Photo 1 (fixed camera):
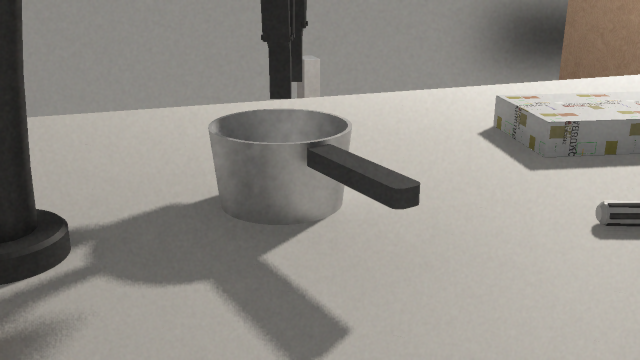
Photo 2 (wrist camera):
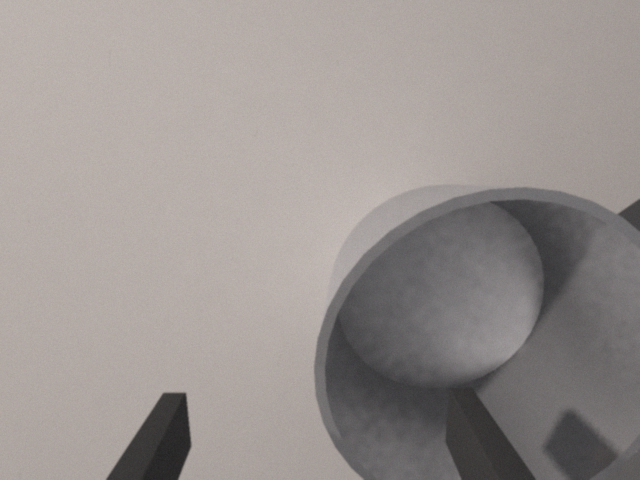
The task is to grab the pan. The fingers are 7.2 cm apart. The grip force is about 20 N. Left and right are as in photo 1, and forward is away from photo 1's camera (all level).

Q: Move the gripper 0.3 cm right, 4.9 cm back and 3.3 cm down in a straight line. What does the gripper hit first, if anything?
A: The pan
